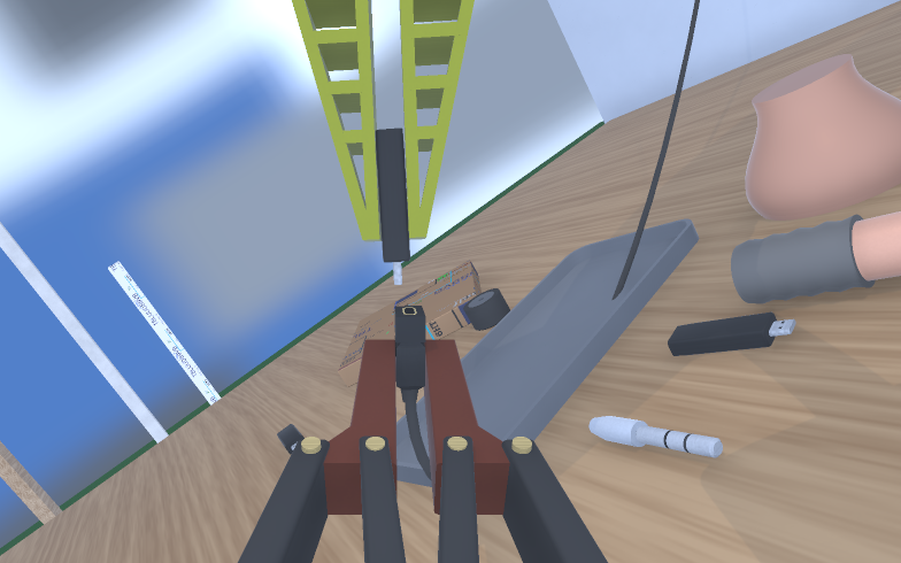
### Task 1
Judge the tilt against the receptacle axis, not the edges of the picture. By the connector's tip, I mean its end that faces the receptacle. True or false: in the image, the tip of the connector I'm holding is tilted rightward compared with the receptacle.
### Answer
True
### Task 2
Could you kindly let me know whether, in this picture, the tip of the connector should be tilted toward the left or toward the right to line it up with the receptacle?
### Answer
The tip should be tilted toward the left.
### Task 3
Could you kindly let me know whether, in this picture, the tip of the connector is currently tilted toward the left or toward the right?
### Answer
The tip is tilted toward the right.
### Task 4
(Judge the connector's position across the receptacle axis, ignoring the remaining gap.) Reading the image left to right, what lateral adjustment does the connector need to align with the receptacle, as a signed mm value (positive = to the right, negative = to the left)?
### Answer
+3.4 mm
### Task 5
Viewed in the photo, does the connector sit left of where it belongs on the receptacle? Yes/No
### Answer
Yes
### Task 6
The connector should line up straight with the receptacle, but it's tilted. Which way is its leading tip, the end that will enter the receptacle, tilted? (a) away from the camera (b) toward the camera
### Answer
b
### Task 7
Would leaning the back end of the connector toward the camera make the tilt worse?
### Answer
No
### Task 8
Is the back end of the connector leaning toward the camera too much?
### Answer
No
